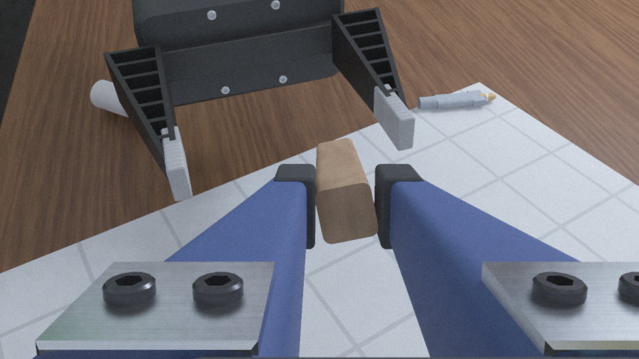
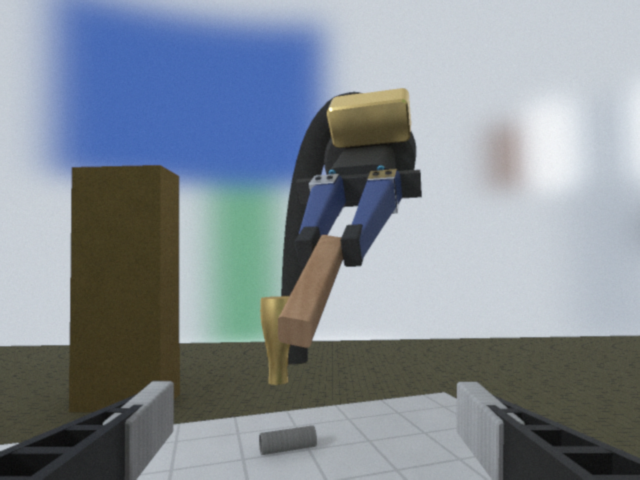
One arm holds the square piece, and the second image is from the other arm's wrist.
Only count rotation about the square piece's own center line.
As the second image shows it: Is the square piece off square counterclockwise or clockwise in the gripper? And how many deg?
11.7 degrees clockwise

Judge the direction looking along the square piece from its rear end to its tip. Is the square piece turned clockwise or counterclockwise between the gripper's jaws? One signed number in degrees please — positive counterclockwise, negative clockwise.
11.7

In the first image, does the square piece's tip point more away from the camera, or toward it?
Away

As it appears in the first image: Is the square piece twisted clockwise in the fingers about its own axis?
No
